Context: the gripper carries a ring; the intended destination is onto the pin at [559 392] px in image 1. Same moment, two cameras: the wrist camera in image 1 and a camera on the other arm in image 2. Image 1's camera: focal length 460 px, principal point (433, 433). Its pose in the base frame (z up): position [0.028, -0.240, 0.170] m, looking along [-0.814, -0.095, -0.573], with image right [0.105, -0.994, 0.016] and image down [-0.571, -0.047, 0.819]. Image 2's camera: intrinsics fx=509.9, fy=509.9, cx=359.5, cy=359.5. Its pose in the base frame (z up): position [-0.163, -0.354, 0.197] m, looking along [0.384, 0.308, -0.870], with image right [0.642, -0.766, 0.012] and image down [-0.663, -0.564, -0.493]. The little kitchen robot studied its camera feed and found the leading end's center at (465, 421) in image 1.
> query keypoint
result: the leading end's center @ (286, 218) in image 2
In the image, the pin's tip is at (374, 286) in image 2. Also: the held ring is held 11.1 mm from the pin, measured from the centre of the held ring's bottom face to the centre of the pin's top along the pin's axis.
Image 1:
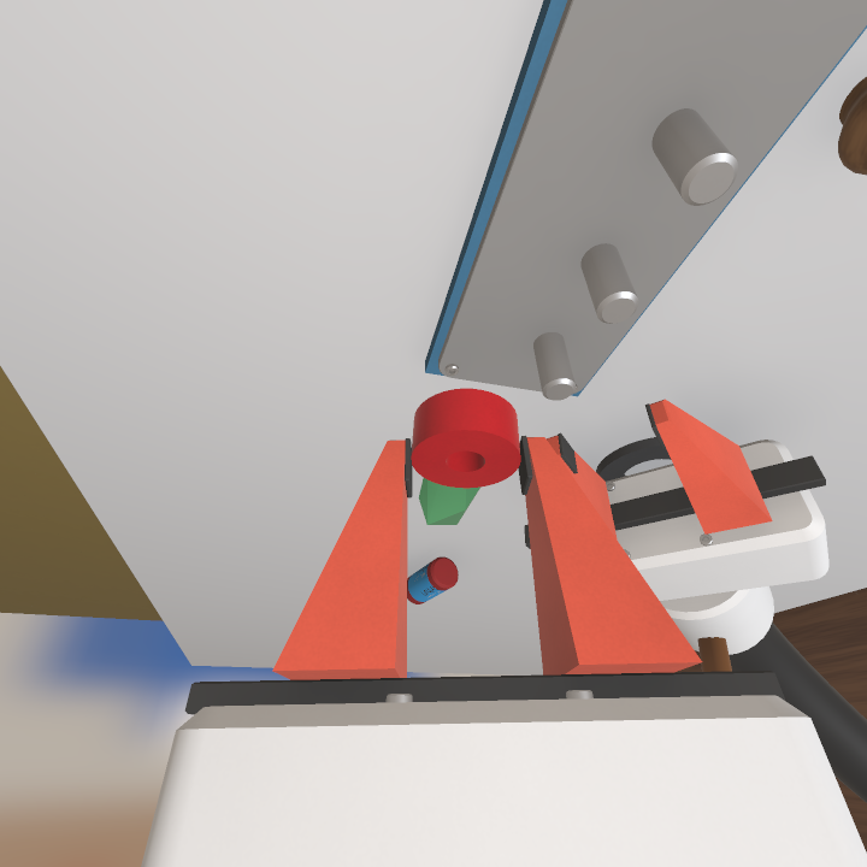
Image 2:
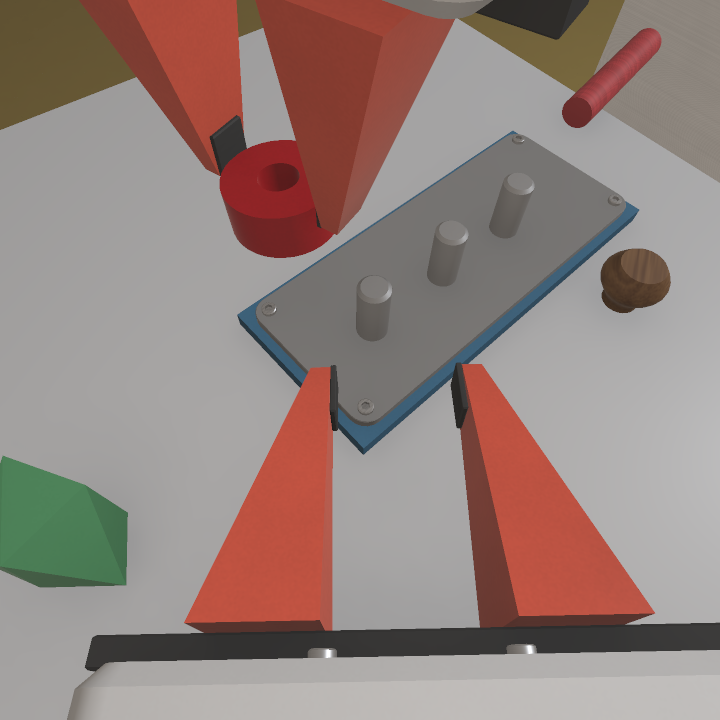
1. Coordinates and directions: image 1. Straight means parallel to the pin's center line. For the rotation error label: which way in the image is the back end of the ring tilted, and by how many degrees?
Left, 3°
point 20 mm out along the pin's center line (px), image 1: (570, 442)
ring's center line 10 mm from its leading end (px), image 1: (465, 447)
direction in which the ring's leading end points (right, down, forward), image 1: [0.04, -0.82, 0.58]
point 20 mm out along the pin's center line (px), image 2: (377, 241)
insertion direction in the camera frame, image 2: [-0.01, 0.49, 0.87]
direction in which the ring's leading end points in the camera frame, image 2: [0.03, 0.52, 0.85]
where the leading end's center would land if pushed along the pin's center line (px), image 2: (290, 243)
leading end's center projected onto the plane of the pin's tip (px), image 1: (463, 394)
